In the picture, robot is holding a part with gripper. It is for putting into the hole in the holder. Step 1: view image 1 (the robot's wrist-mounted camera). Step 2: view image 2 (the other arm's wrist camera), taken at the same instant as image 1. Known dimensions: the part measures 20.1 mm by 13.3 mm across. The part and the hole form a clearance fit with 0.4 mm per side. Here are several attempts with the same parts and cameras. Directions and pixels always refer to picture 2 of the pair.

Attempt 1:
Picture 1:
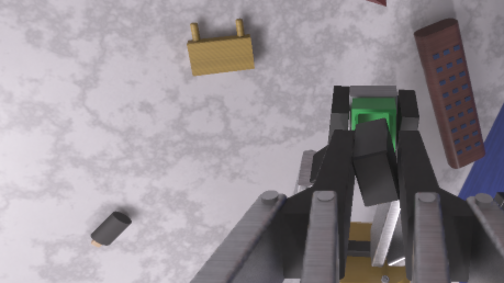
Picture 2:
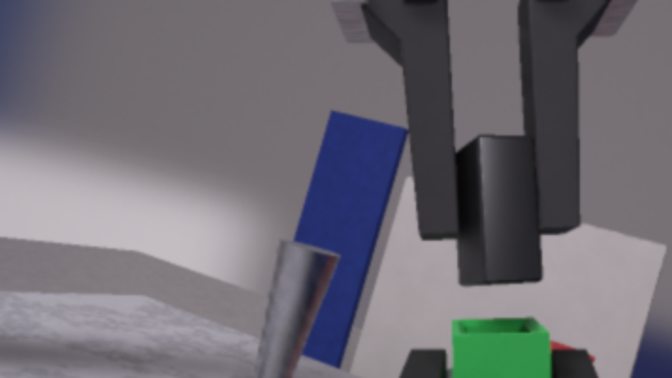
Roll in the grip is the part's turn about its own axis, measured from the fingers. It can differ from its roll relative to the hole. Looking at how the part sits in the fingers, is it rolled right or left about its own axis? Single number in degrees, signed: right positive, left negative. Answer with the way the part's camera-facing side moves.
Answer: 15
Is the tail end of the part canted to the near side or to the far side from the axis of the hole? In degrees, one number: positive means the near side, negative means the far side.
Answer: -5

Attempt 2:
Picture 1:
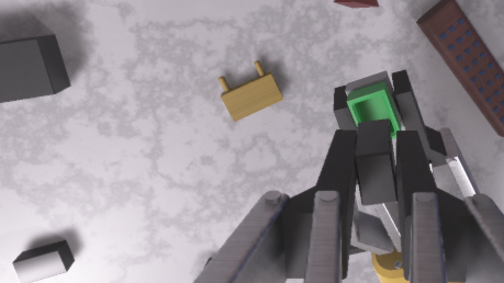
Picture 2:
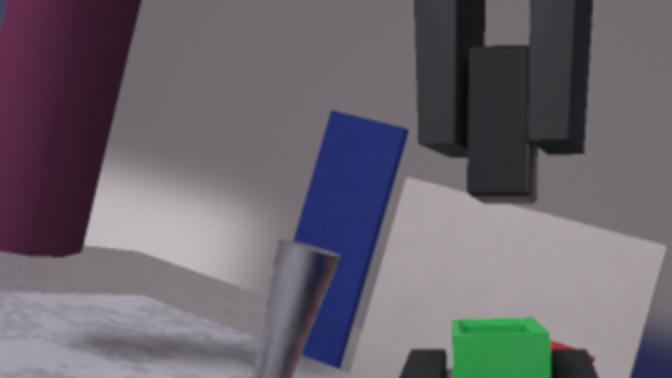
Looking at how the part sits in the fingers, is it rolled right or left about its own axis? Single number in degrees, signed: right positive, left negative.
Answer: 9
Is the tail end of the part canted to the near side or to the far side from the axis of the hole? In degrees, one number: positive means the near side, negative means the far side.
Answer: -2

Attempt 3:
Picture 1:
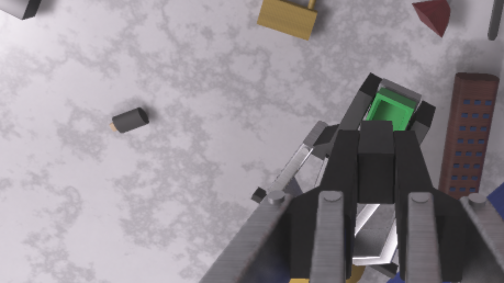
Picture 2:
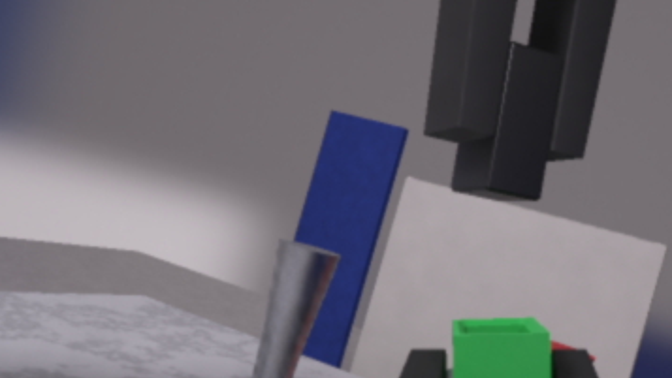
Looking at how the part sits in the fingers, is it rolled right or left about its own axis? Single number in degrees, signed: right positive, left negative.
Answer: 0
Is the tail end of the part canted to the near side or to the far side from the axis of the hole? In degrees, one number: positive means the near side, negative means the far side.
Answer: -2
